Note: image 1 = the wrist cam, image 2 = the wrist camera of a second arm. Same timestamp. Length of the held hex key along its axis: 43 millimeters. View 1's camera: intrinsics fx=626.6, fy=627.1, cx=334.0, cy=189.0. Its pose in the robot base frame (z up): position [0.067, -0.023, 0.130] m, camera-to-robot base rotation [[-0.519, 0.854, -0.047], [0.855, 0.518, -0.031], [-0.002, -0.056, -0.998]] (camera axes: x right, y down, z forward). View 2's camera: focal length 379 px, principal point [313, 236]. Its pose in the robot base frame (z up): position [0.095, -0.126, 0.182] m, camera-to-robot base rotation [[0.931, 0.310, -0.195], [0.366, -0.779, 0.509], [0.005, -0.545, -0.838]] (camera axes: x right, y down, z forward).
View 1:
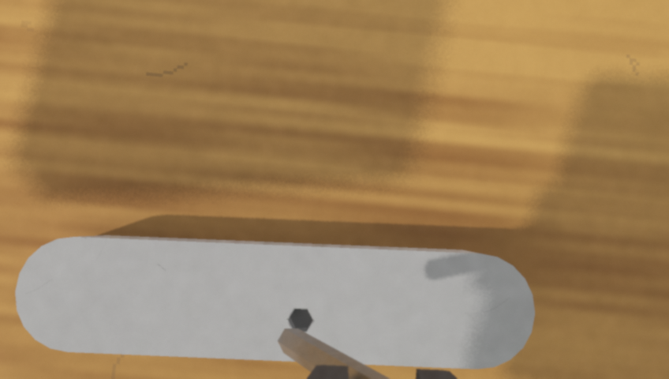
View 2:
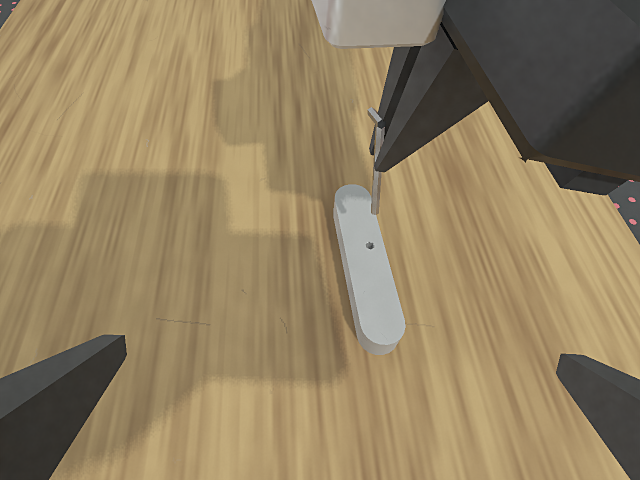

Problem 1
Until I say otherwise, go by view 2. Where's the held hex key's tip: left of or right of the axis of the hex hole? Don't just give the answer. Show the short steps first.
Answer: Tip at [374, 213], hex hole at [370, 245]
Gap along the axis ≈ 27.9 mm
Pushed straight in, it lands at [367, 245]
Its miss has a component of 2.8 px left
Scale that way ≈ 1.96 px/mm
Offset = 2.8 / 1.96 = 1.4 mm
Final answer: Left
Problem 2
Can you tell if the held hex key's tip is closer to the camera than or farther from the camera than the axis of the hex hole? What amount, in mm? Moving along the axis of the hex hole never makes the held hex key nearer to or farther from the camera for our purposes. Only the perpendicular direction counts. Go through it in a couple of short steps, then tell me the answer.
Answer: Tip at [374, 213], hex hole at [370, 245]
Gap along the axis ≈ 27.9 mm
Pushed straight in, it lands at [367, 245]
Its miss has a component of 0.9 px closer to the camera
Scale that way ≈ 1.63 px/mm
Offset = 0.9 / 1.63 = 0.6 mm
Final answer: Closer, 0.6 mm
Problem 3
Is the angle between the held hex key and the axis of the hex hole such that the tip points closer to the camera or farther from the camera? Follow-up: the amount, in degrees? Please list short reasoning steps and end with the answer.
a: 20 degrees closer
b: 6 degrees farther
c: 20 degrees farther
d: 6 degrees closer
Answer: If it were straight, the held hex key would be seen about 38° from end-on
It's seen about 58° from end-on
Its tail end leans 58 - 38 = 20° farther from the camera, so its tip points closer to the camera
Final answer: a
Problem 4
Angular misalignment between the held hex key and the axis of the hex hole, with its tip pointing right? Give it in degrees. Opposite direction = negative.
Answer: +8
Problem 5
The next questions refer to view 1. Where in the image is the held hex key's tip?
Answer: [290, 340]
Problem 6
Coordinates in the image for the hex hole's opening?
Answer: [300, 320]
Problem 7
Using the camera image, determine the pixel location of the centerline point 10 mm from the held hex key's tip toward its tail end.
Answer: [315, 355]
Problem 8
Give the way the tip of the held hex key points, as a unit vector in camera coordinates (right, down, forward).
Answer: [-0.37, 0.03, 0.93]
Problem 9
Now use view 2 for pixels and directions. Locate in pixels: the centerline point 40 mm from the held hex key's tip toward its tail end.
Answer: [380, 126]
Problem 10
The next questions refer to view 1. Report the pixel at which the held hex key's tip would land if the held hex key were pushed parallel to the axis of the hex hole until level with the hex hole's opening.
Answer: [301, 311]
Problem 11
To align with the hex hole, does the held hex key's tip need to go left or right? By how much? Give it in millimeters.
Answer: Left, 0.1 mm
